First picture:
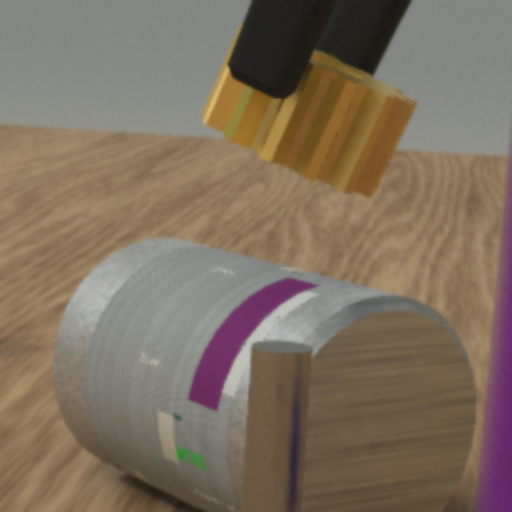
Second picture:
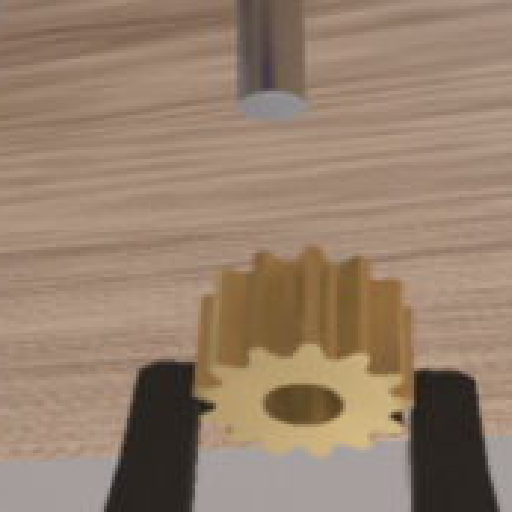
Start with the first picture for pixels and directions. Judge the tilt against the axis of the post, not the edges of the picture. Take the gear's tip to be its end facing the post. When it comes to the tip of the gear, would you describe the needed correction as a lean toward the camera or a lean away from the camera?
Toward
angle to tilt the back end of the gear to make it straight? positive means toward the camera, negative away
-4°
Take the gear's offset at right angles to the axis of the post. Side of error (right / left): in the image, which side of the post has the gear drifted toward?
Left
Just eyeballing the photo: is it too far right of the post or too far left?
It's too far left.
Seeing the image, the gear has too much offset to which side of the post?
The left
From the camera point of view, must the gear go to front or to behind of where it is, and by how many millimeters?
To behind, 3.3 mm
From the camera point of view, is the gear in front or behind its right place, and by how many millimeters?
In front, 3.3 mm
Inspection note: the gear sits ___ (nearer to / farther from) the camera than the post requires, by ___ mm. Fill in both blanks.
Nearer to, 3.3 mm
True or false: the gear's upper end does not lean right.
false
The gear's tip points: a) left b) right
a
